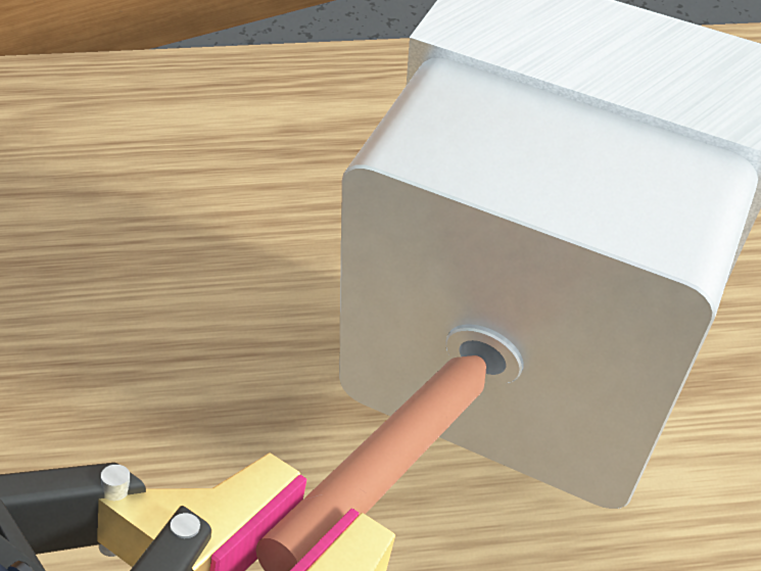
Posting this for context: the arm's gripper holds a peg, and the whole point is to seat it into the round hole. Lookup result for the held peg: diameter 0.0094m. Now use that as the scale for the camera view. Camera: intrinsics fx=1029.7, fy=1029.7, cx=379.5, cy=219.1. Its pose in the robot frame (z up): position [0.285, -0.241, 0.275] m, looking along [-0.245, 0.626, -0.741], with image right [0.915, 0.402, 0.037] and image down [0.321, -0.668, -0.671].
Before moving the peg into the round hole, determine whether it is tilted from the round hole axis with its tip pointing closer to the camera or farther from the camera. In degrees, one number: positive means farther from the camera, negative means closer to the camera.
15
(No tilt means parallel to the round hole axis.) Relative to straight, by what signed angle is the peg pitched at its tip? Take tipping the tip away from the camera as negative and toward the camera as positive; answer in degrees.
-15°
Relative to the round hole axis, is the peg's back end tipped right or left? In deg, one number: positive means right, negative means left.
-12
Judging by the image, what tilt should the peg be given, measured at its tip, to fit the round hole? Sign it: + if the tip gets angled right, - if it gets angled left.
-12°
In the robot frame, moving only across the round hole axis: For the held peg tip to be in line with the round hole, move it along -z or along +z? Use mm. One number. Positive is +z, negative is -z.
-0.1
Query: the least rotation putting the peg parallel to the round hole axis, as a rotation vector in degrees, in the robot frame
[17, -1, 10]
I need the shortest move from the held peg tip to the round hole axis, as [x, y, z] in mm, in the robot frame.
[0.4, 0.0, -0.1]
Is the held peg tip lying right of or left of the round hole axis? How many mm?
left, 0.4 mm
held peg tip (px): (477, 364)
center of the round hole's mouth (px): (482, 357)
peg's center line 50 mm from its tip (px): (342, 498)
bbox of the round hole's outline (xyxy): [459, 340, 506, 374]
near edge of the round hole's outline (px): (488, 344)
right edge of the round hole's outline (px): (505, 369)
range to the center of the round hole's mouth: 22.4 cm
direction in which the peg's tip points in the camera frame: [0.55, -0.37, 0.75]
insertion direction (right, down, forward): [0.43, -0.66, 0.62]
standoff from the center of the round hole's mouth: 2.2 mm
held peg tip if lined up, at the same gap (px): (478, 365)
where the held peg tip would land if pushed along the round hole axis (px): (480, 356)
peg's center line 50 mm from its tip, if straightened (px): (375, 568)
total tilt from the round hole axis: 20 degrees
